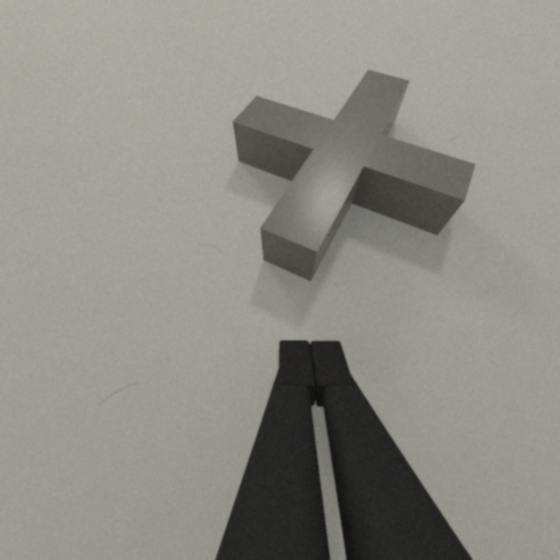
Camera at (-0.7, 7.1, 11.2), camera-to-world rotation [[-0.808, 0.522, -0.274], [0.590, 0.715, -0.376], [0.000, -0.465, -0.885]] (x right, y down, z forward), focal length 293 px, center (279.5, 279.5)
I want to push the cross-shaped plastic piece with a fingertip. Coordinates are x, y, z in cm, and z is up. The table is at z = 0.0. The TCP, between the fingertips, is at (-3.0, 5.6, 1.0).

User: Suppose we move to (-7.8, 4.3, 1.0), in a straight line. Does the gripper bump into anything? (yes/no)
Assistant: no

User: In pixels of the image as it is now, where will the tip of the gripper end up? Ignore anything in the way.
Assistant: (380, 255)

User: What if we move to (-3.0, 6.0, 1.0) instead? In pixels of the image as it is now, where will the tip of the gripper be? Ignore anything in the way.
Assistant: (316, 358)

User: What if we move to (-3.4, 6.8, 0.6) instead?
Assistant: (339, 373)

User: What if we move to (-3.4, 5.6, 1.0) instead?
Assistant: (318, 342)
